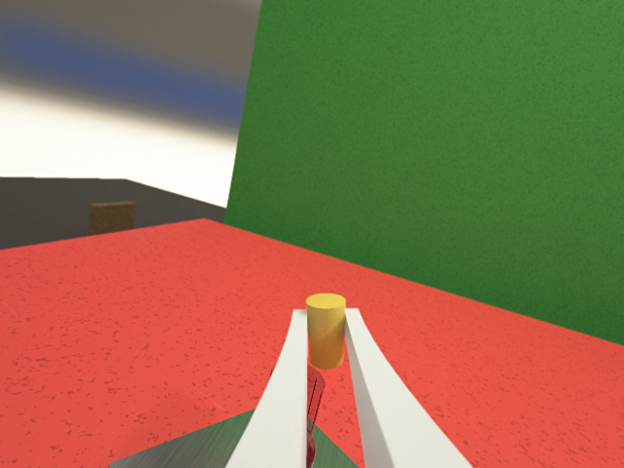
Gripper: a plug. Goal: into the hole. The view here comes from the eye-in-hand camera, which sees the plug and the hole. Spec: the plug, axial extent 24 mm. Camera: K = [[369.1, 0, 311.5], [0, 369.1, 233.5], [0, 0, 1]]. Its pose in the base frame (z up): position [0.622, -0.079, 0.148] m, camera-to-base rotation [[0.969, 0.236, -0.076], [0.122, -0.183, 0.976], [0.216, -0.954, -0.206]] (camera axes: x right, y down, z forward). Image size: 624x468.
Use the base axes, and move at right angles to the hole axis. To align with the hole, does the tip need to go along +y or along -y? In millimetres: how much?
-y, 2.5 mm

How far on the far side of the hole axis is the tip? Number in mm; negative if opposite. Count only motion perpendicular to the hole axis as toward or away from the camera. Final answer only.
2.6

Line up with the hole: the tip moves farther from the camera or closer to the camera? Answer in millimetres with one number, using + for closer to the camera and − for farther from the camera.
2.6

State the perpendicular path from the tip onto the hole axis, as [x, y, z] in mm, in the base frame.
[-9.0, -2.5, 0.0]

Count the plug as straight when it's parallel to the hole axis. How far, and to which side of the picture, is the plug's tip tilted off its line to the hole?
13° to the right

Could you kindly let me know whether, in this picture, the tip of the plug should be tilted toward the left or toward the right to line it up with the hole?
The tip should be tilted toward the left.

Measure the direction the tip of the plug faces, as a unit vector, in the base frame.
[0.23, 0.03, -0.97]
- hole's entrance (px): (298, 376)
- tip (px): (326, 359)
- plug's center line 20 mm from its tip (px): (325, 311)
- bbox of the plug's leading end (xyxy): [309, 351, 343, 369]
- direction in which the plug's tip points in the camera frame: [0.02, 0.98, 0.21]
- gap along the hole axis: 8.6 mm
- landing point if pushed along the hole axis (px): (321, 379)
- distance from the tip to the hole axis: 9.3 mm
